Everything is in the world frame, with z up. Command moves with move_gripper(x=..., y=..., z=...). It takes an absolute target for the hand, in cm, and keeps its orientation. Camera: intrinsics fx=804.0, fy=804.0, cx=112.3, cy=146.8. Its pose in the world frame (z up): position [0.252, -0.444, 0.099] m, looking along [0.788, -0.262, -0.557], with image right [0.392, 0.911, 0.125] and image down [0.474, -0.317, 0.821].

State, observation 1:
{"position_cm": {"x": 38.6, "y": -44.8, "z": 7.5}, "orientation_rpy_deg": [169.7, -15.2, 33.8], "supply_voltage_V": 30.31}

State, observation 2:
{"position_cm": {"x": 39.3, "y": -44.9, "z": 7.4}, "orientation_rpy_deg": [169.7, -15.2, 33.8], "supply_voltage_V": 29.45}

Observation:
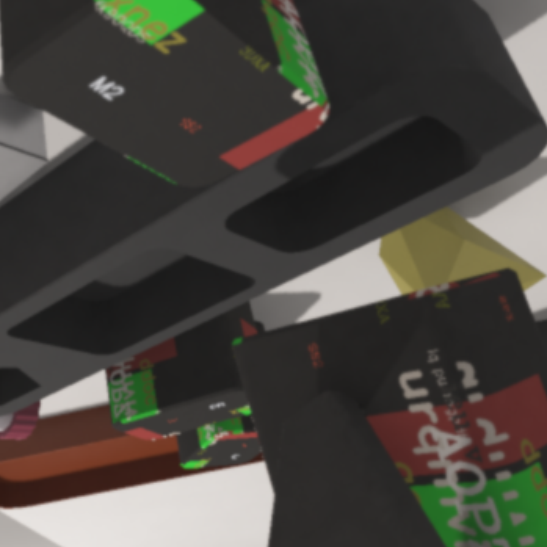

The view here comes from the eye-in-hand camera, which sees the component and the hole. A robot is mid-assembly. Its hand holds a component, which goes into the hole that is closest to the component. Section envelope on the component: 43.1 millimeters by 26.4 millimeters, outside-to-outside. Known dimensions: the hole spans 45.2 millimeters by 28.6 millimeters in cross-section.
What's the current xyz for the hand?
{"x": 39.3, "y": -44.9, "z": 7.4}
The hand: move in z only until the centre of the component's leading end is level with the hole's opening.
move_gripper(x=39.3, y=-44.9, z=4.9)
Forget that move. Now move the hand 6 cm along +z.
move_gripper(x=39.3, y=-44.9, z=13.4)
